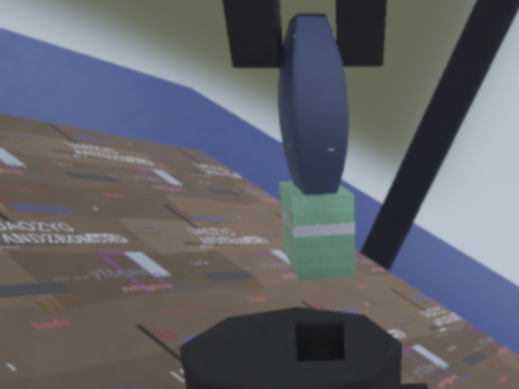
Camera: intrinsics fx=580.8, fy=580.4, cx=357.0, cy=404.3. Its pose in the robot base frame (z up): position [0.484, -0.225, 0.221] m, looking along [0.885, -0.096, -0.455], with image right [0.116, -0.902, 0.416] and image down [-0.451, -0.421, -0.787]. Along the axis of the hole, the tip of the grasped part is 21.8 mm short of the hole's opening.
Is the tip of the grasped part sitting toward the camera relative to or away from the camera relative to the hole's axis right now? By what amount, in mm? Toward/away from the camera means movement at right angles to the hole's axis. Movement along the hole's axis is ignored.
toward, 2.5 mm
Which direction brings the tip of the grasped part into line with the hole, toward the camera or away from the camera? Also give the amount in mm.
away, 2.5 mm
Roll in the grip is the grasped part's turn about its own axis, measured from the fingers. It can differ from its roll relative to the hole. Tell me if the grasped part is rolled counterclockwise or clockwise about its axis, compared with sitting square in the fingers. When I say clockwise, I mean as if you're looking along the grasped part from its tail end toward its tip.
counterclockwise
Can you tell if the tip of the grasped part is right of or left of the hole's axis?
right
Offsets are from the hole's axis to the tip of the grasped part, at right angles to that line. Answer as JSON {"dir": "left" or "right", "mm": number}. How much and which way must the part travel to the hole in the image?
{"dir": "left", "mm": 0.8}
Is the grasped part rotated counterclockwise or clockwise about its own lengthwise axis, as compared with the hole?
counterclockwise
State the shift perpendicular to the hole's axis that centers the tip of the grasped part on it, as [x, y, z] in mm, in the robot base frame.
[2.3, 1.2, -0.5]
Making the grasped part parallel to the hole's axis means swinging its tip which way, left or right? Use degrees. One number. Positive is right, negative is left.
0.0
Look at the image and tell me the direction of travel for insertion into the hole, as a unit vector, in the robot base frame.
[0.03, -0.43, -0.90]
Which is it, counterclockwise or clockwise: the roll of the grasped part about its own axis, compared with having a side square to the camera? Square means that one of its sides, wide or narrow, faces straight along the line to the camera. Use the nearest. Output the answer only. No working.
counterclockwise
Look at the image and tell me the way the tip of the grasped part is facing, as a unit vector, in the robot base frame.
[0.03, -0.43, -0.90]
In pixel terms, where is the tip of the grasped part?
(317, 265)
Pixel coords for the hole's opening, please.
(318, 339)
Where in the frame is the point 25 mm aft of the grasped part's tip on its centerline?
(312, 162)
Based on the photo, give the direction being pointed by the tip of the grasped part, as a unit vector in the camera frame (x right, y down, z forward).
[0.01, 0.88, 0.48]
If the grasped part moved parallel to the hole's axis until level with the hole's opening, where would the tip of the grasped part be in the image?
(321, 343)
